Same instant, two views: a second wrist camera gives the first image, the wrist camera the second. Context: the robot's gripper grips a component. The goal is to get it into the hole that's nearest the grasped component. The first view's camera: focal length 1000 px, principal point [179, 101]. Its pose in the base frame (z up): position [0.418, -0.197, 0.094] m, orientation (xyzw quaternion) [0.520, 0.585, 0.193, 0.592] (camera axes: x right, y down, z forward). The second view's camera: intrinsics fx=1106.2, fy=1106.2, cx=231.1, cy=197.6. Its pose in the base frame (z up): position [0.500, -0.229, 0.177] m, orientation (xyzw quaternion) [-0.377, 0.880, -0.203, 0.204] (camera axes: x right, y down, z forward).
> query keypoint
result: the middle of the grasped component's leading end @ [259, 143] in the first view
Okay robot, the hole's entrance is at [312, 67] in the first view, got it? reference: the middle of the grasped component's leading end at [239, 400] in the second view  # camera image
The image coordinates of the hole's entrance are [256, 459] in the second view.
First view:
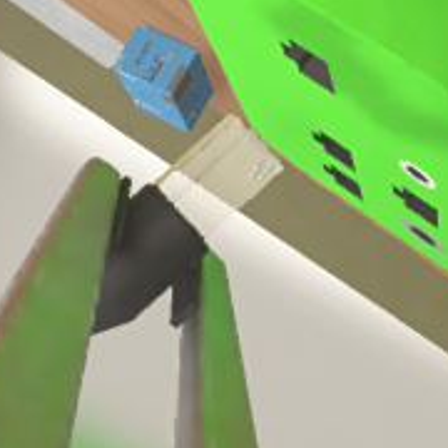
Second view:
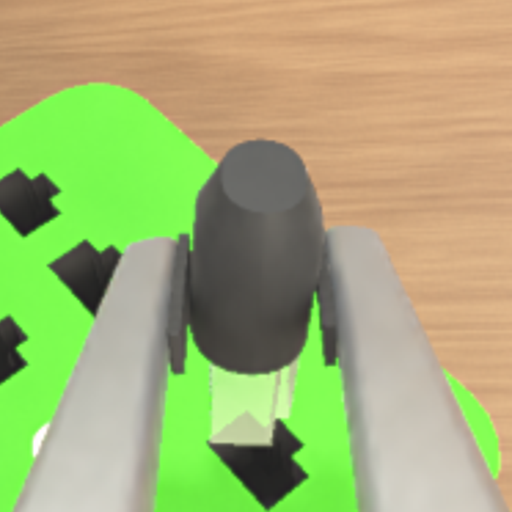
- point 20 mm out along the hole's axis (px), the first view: [225, 175]
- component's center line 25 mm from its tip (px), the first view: [127, 261]
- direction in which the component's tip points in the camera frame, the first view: [0.74, -0.66, 0.08]
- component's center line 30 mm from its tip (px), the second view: [259, 219]
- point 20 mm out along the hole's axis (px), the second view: [246, 379]
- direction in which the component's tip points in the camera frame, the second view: [-0.06, 0.69, 0.72]
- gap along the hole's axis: 13 mm
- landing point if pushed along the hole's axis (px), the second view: [246, 450]
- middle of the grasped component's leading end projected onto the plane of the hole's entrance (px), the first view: [315, 73]

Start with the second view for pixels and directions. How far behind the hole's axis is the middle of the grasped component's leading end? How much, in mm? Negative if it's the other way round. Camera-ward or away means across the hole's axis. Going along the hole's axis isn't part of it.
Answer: 1

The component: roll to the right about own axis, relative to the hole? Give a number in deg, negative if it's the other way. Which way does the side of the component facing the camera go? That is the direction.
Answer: -38

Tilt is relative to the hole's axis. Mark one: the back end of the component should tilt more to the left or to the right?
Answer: left

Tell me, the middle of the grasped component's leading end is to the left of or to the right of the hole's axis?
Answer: left

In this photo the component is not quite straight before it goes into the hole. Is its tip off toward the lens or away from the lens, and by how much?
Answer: Toward the lens, 5°

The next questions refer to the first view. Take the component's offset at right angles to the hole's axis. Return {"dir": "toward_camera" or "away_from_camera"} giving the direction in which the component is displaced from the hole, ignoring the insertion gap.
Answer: {"dir": "away_from_camera"}

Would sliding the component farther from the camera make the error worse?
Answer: Yes
